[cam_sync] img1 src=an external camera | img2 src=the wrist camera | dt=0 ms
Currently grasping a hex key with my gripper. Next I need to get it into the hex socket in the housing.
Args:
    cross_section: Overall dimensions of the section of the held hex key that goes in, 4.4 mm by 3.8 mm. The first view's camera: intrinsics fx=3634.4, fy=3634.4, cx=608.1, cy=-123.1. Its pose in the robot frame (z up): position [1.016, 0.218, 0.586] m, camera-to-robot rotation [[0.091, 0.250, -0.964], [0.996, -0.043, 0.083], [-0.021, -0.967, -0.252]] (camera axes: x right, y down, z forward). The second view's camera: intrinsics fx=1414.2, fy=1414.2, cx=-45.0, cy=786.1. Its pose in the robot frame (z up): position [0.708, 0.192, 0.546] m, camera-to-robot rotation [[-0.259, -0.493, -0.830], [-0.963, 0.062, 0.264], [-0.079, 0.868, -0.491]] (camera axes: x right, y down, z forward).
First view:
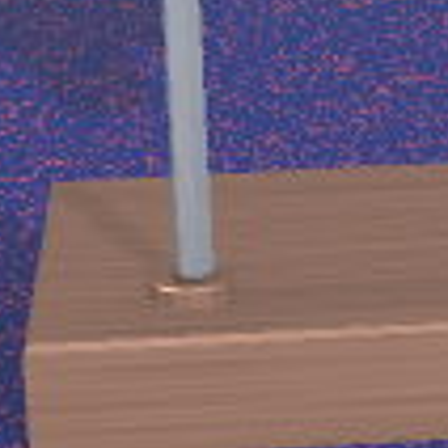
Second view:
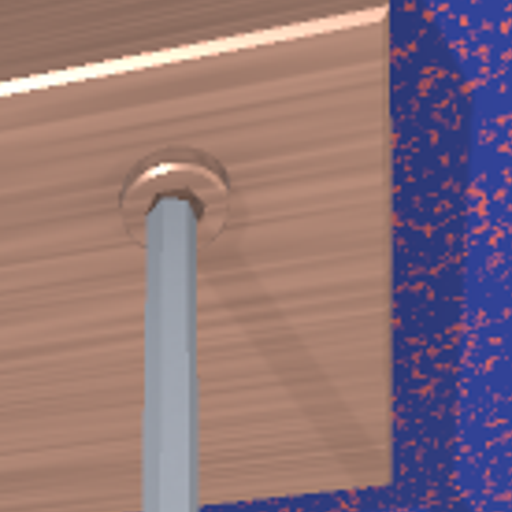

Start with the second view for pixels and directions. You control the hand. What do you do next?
Twist the hex key 17 degrees counterclockwise, as seen from its tail end. Then slide it straight in.
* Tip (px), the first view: [195, 273]
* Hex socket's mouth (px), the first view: [192, 274]
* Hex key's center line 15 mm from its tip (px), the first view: [188, 148]
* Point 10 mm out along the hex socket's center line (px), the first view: [187, 191]
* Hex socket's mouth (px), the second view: [175, 213]
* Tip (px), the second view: [171, 215]
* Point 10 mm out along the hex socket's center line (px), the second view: [175, 292]
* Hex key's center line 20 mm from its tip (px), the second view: [170, 379]
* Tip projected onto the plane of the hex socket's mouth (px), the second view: [171, 214]
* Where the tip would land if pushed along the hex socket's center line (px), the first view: [195, 274]
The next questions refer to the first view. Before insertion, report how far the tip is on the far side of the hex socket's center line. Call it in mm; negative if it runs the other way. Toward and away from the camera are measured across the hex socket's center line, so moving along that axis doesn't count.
0.0
